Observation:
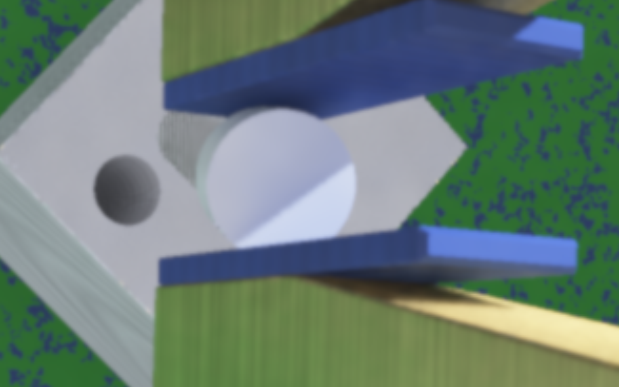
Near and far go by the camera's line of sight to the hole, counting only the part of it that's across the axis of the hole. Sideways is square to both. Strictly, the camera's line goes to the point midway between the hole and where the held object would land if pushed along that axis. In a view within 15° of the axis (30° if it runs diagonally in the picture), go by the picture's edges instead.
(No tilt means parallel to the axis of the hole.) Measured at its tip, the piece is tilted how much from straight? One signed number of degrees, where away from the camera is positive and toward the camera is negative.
+20°

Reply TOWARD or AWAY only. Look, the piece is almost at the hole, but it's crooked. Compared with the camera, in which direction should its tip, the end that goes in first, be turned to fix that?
TOWARD

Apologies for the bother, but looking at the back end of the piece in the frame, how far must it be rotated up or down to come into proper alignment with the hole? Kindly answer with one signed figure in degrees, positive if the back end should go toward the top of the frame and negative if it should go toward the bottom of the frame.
+4°

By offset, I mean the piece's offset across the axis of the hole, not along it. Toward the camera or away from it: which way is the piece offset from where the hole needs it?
Away

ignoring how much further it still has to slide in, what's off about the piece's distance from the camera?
it's too far

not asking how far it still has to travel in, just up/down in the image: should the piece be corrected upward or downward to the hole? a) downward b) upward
a

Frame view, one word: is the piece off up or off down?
up
